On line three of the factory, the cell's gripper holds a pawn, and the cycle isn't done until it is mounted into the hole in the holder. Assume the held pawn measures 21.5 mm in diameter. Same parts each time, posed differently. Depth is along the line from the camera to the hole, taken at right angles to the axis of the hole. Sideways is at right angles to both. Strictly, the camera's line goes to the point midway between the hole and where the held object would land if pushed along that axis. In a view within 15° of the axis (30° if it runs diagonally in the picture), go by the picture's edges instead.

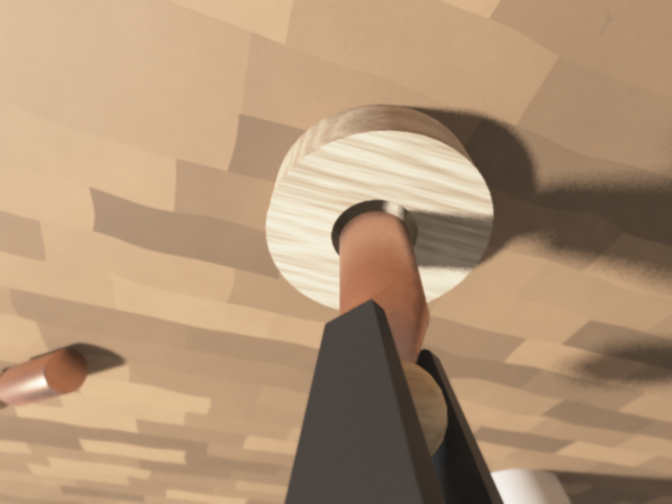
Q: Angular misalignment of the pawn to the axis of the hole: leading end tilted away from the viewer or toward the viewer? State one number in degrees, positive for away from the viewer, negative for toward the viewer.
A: 0
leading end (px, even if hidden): (374, 239)
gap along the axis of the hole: 1.6 mm

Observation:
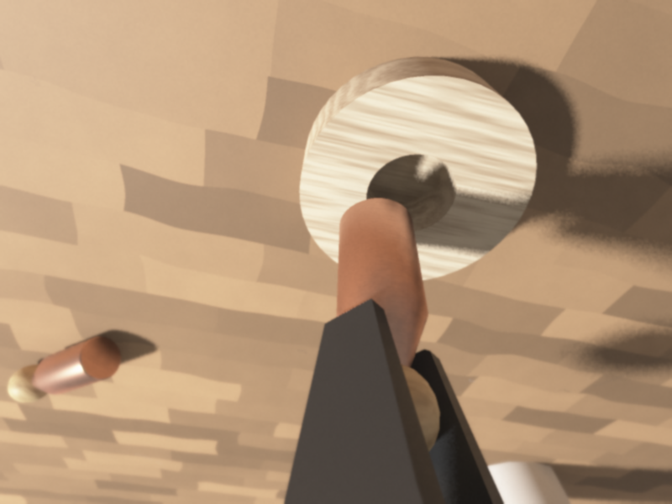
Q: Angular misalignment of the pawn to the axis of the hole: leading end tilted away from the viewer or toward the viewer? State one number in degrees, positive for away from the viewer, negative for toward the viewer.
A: -7
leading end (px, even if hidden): (375, 225)
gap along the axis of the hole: 7.1 mm

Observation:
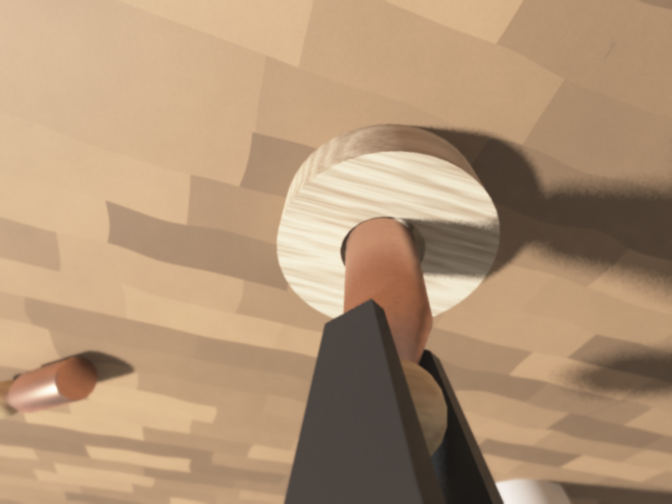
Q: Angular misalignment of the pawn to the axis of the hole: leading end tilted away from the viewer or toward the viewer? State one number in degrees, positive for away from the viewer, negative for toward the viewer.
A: +2
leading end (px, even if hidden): (380, 246)
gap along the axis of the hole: 0.6 mm

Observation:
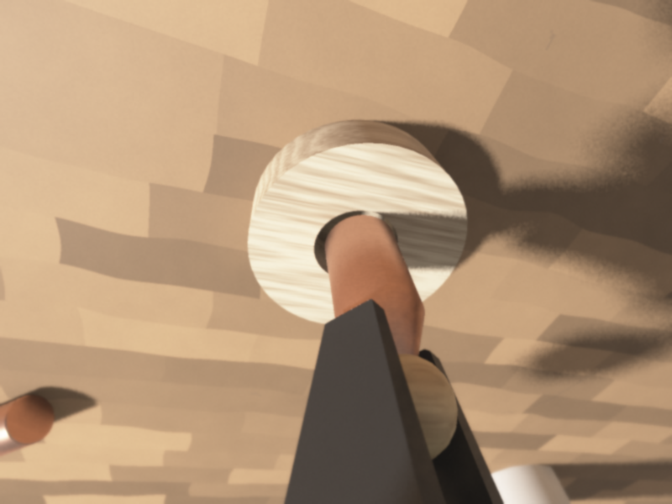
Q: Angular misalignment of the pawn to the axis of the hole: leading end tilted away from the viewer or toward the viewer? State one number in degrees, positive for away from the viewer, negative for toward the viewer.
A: 0
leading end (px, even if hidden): (359, 244)
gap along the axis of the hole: 1.5 mm

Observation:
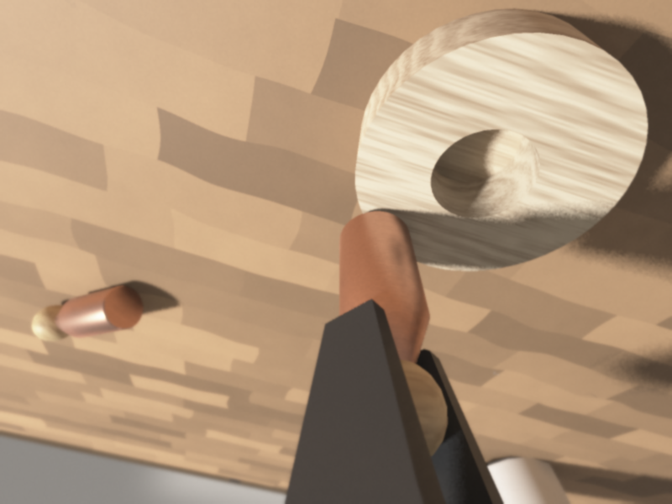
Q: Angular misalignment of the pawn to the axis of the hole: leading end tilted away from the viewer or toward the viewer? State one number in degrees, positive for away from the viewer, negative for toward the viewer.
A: +4
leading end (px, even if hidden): (374, 239)
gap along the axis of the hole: 2.5 mm

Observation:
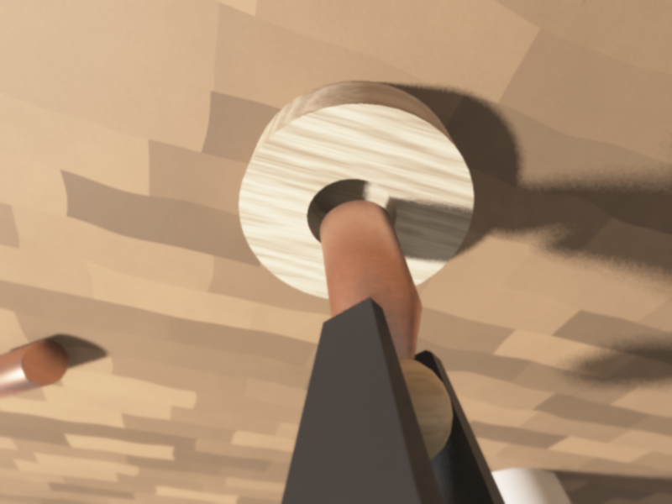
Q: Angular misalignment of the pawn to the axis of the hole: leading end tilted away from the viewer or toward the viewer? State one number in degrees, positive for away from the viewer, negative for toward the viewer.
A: -5
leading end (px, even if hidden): (355, 228)
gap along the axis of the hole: 2.4 mm

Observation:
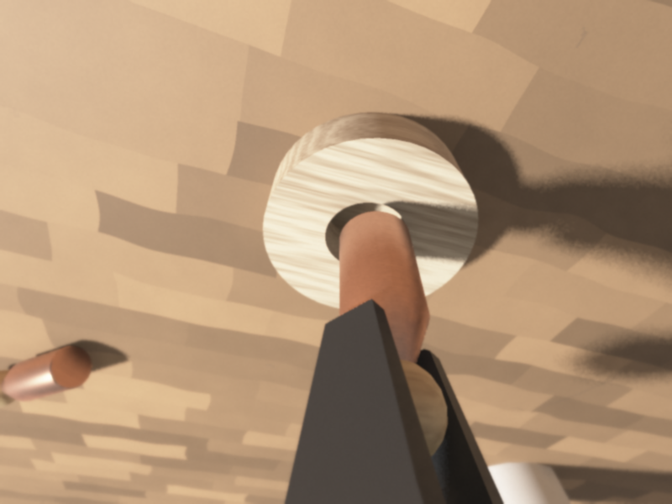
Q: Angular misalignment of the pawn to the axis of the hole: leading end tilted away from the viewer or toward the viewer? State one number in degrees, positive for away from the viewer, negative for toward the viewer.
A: 0
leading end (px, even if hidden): (374, 239)
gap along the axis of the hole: 6.3 mm

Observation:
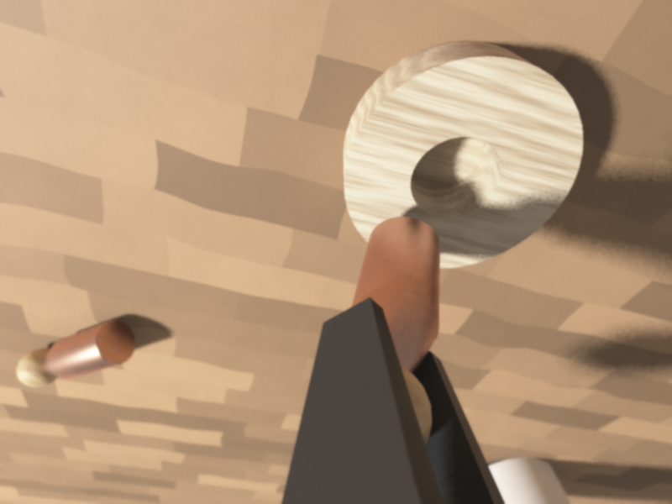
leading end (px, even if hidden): (403, 245)
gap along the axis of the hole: 11.1 mm
